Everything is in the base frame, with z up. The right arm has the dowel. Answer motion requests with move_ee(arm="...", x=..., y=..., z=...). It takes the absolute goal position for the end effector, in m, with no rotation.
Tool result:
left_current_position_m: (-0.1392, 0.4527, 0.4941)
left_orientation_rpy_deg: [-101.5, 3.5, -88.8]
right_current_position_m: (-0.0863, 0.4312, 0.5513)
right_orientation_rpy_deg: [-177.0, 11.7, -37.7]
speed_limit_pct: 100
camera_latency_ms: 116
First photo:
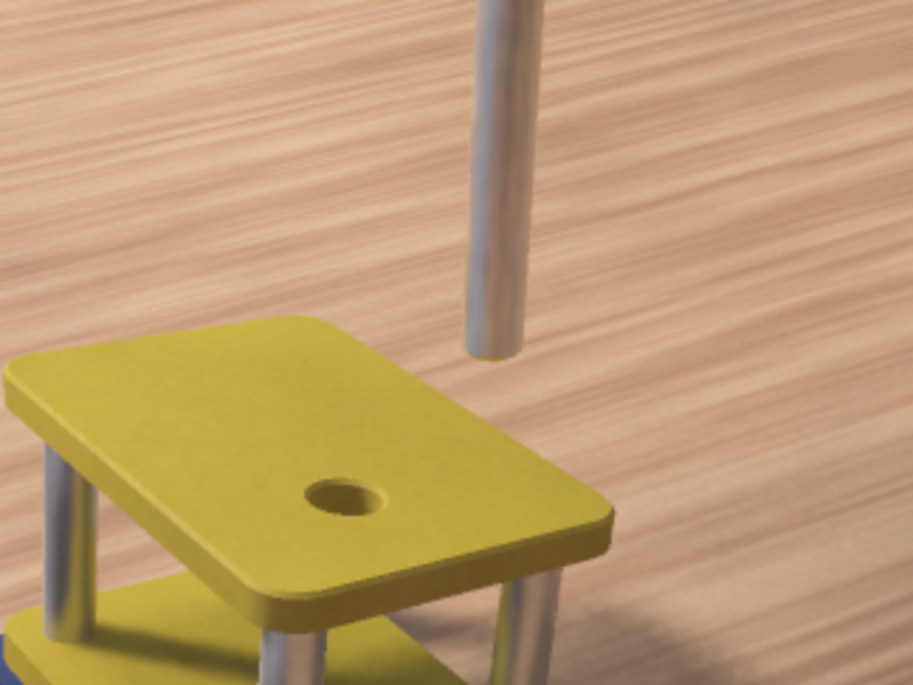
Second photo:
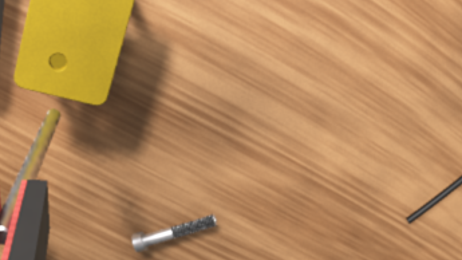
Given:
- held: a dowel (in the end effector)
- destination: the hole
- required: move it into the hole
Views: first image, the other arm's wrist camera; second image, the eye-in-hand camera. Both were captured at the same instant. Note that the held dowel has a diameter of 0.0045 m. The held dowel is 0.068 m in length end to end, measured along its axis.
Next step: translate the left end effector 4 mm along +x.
move_ee(arm="left", x=-0.1352, y=0.4527, z=0.4941)
